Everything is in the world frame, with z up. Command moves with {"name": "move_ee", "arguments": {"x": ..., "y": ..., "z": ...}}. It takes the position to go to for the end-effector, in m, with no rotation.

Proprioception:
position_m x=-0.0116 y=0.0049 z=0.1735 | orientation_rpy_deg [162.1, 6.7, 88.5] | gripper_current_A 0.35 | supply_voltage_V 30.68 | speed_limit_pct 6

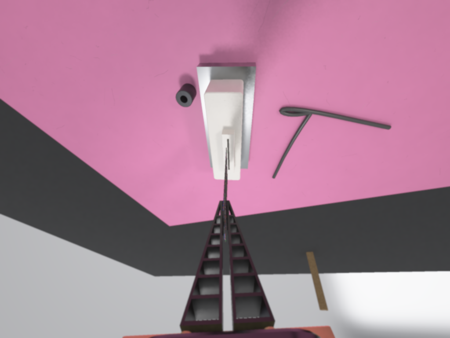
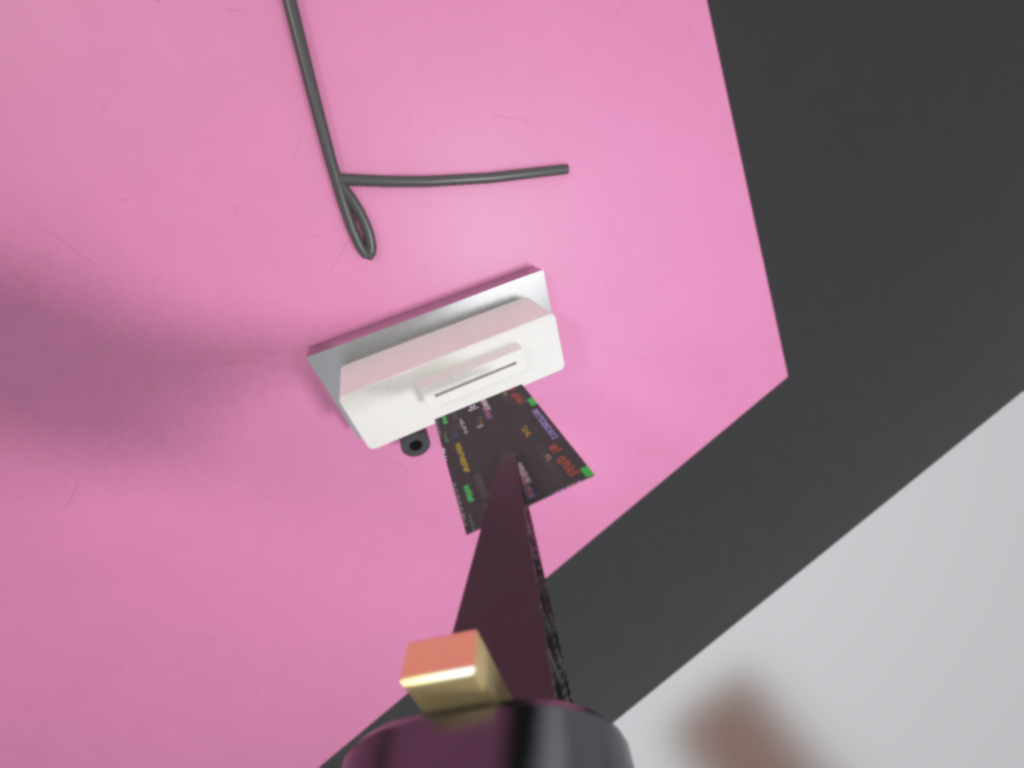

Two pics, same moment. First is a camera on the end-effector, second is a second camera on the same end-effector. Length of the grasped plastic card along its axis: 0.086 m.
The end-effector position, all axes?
x=-0.0116 y=0.0049 z=0.1735

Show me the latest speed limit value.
6%

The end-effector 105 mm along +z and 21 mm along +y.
{"name": "move_ee", "arguments": {"x": -0.0116, "y": 0.0259, "z": 0.2785}}
